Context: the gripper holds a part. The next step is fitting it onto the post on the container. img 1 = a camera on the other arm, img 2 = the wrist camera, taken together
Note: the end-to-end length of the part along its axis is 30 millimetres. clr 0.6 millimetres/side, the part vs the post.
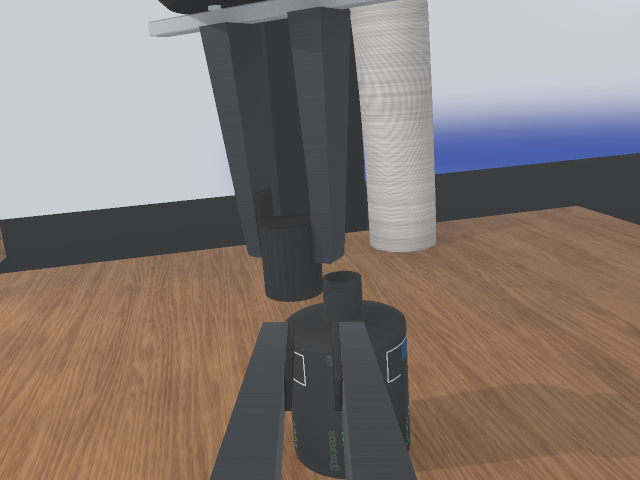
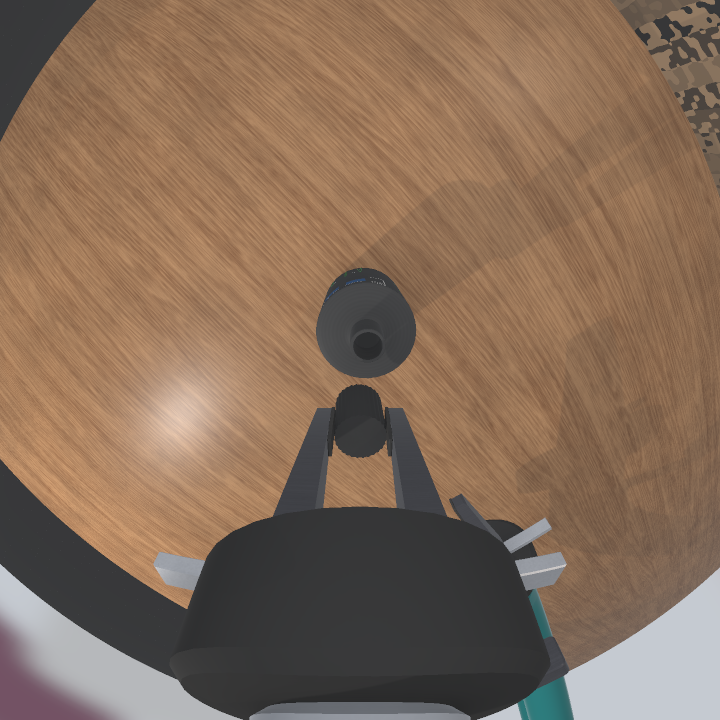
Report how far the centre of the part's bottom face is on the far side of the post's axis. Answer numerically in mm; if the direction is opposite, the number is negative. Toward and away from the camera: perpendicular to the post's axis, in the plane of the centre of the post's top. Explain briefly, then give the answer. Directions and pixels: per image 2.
Image 2: leading end at (358, 404), post at (367, 346)
Image 1: leading end at (294, 291), post at (341, 276)
Let g be the gap along the axis, d the offset away from image 2's camera, and s the offset to the right in image 2
s ≈ -6.7 mm
In image 2 it looks 30.1 mm out along the axis: 0.35 g + 0.94 d + 0.05 s = 30.1
In image 1 it looks -4.9 mm out along the axis: 0.95 g - 0.28 d - 0.14 s = -4.9
Solving: g = 3.1 mm, d = 31.2 mm
=> +31.2
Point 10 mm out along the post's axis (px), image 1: (340, 255)
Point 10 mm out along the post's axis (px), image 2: (368, 353)
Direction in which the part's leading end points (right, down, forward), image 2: [-0.04, -0.39, 0.92]
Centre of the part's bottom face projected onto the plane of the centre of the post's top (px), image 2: (358, 401)
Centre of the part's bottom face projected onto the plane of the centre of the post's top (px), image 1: (294, 298)
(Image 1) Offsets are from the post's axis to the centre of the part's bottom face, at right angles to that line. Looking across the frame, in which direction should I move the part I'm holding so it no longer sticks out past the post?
To the right.
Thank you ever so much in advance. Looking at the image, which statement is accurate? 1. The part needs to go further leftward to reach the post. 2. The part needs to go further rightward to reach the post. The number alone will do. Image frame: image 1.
2
